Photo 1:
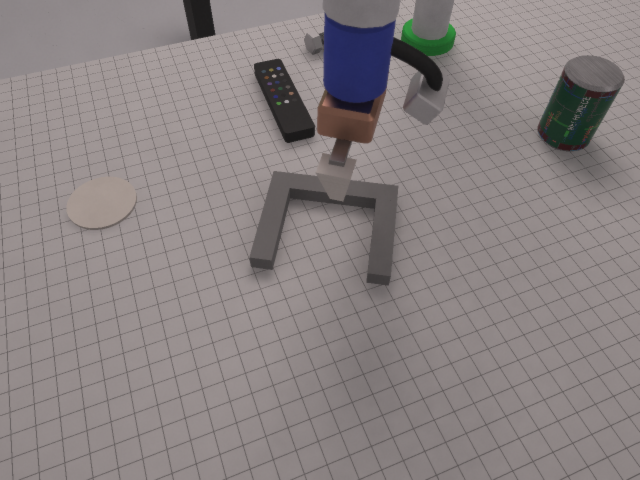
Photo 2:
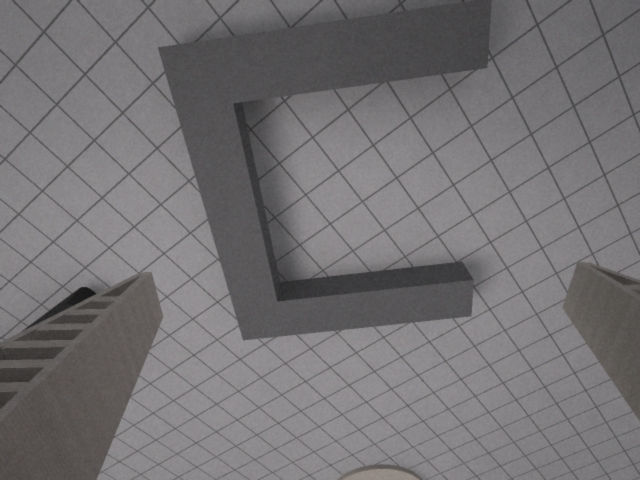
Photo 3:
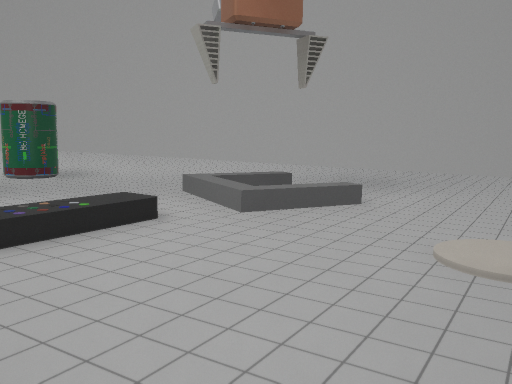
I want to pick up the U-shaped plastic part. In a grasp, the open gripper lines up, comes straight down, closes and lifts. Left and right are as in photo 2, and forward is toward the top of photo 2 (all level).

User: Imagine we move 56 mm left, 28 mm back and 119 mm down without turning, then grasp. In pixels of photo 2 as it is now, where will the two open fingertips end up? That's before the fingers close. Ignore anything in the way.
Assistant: [144, 209] and [330, 205]

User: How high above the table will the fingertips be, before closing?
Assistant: 4 mm

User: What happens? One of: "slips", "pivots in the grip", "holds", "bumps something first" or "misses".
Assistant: holds
